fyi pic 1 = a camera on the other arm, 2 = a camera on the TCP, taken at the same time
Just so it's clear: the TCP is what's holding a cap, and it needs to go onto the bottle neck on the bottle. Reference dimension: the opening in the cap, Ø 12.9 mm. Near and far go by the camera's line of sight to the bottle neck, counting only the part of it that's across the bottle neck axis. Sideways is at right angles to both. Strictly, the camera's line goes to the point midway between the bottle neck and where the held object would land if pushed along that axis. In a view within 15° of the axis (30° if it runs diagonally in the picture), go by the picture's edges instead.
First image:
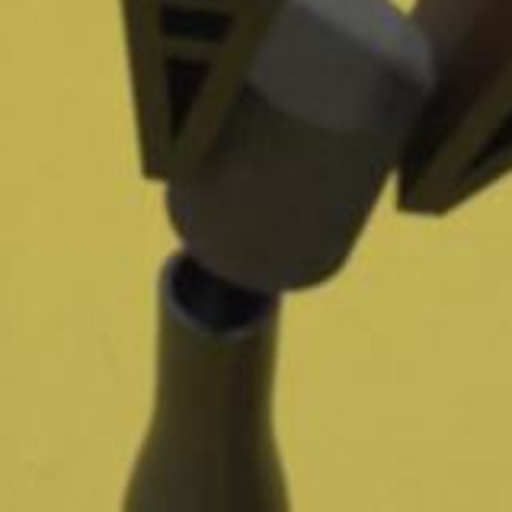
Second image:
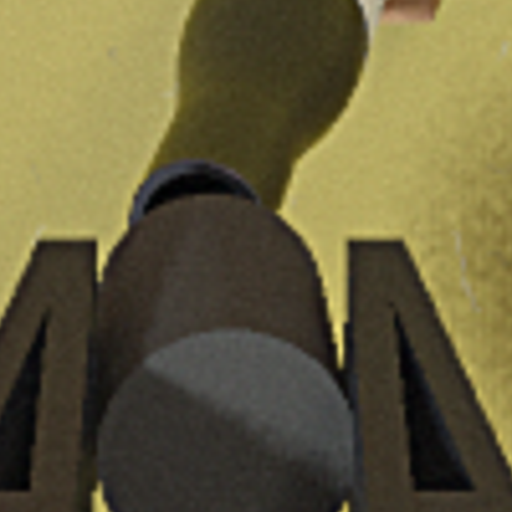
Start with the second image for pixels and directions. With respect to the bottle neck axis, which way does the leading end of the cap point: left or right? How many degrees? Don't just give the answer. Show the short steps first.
Leading end at (209, 303)
20 mm back along its center line: (226, 447)
If it were straight, that would be at (156, 444)
The difference has a component of 65.6 px right
At about 15.58 px/mm, that's 65.6 / 15.58 = 4.2 mm
Its tail end leans asin(4.2 / 20) = 12° that way, so its leading end points left
So: left, 12 deg
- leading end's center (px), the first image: (259, 213)
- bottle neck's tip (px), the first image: (220, 284)
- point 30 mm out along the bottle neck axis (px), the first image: (235, 51)
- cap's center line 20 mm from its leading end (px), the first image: (328, 57)
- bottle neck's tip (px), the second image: (197, 229)
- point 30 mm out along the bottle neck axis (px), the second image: (116, 424)
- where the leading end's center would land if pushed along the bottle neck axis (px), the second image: (233, 240)
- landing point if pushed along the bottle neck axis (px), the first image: (253, 291)
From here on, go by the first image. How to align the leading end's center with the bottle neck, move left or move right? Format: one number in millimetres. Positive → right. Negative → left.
-2.9
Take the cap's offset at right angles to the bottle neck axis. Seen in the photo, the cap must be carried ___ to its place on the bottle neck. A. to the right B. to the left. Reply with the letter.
B
